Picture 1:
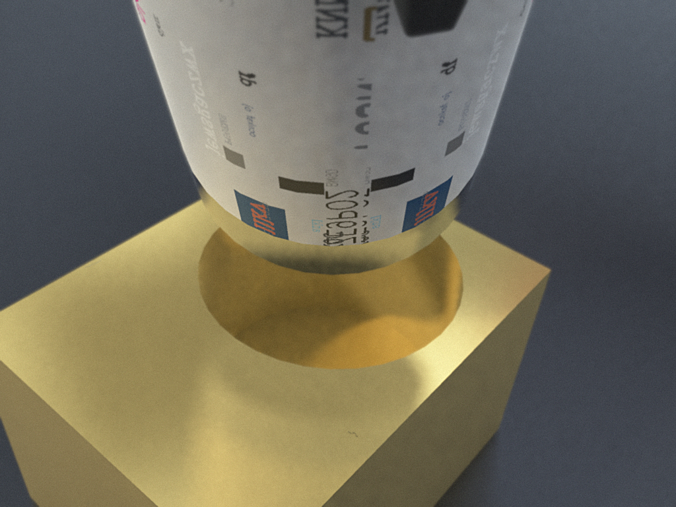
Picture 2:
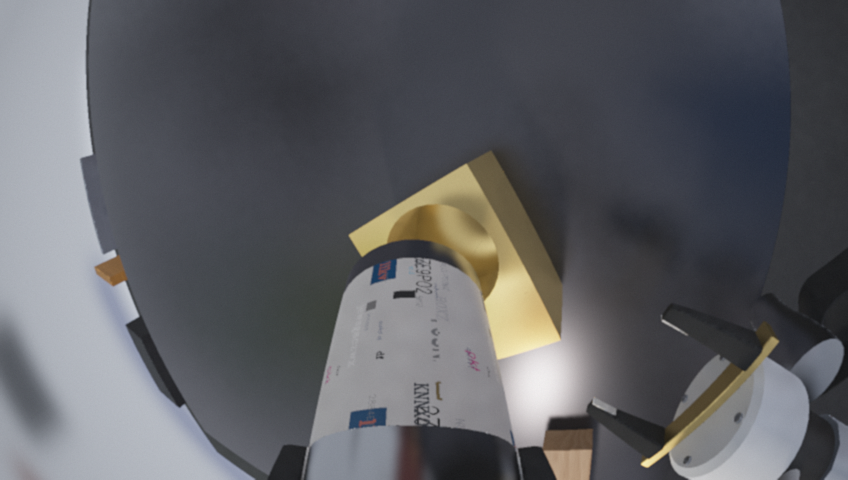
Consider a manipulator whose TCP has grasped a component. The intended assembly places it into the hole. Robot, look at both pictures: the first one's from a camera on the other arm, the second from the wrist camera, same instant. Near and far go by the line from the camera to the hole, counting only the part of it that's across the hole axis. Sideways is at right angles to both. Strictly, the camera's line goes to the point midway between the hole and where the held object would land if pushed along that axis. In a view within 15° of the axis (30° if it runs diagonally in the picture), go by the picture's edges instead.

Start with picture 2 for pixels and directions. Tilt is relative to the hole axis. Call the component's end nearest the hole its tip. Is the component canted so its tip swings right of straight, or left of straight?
Left
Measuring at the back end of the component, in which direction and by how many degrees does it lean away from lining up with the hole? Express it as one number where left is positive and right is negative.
-24.3°
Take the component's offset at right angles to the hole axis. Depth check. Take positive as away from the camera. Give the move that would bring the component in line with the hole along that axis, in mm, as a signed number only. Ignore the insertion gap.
-1
